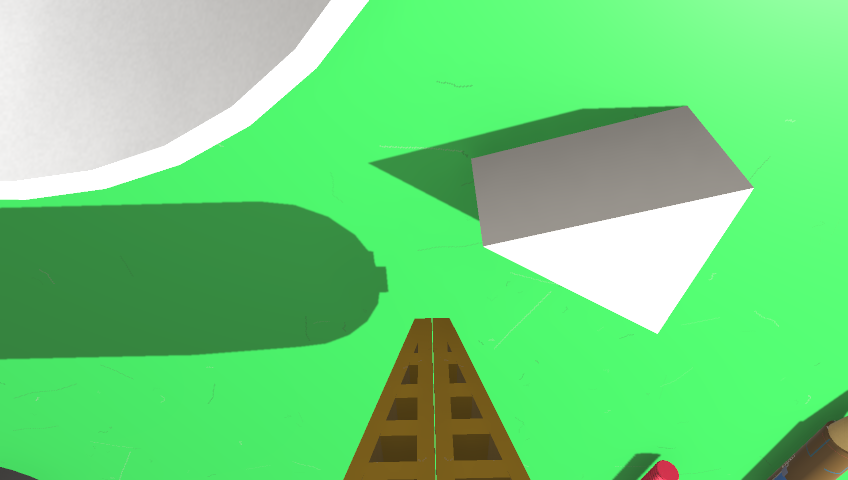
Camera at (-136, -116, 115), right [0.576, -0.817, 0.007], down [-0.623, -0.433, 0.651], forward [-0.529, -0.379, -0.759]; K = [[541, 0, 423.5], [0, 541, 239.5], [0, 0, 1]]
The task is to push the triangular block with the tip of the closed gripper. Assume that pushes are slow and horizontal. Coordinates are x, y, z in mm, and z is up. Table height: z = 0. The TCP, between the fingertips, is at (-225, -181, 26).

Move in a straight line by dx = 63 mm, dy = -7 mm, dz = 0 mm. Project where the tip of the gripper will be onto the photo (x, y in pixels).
(644, 189)

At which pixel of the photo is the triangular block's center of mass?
(608, 213)

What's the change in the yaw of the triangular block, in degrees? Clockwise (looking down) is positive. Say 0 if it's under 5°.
61

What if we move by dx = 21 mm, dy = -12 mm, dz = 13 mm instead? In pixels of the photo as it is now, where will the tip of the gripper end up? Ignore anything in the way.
(531, 356)

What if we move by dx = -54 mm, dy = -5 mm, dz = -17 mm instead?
(351, 390)
